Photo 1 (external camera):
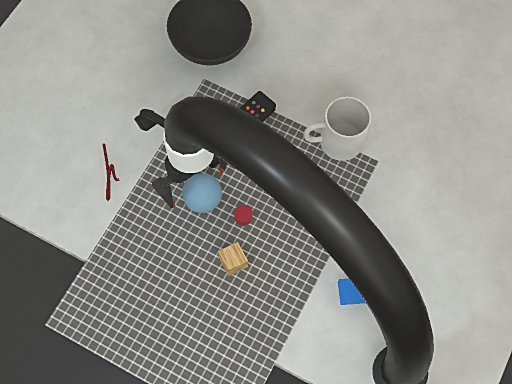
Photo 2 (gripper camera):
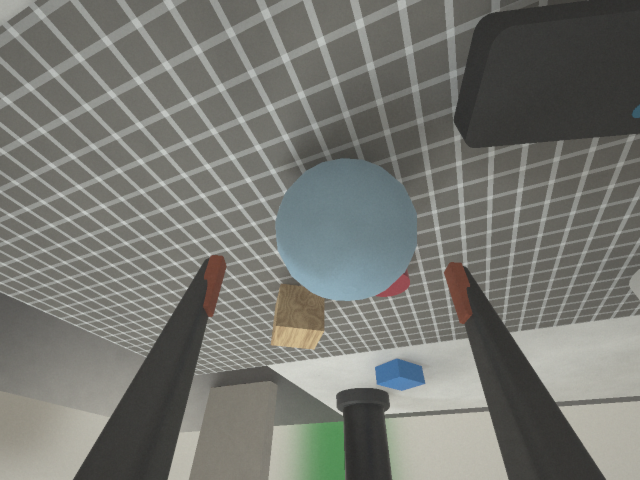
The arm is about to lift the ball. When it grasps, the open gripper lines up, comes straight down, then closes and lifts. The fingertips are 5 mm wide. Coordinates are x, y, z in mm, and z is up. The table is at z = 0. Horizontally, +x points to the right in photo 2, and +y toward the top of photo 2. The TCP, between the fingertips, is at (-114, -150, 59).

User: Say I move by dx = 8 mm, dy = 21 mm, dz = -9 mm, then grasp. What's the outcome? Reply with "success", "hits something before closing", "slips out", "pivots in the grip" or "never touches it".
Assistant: slips out

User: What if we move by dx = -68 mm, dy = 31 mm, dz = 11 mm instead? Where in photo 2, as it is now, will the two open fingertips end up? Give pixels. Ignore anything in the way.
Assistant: (3, 228) and (289, 237)

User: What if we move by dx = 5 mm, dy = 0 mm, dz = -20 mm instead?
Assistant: (244, 228) and (444, 234)

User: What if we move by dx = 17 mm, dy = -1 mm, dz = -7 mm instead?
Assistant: (264, 250) and (477, 256)

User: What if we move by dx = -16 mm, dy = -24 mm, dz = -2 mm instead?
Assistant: (206, 286) and (398, 291)

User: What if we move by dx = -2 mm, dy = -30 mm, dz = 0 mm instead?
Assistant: (234, 295) and (424, 300)

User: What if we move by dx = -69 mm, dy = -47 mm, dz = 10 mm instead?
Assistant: (116, 325) and (299, 330)

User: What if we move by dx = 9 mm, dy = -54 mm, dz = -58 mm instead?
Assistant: (274, 242) and (413, 246)

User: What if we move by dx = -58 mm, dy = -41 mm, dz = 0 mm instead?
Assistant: (139, 305) and (319, 309)
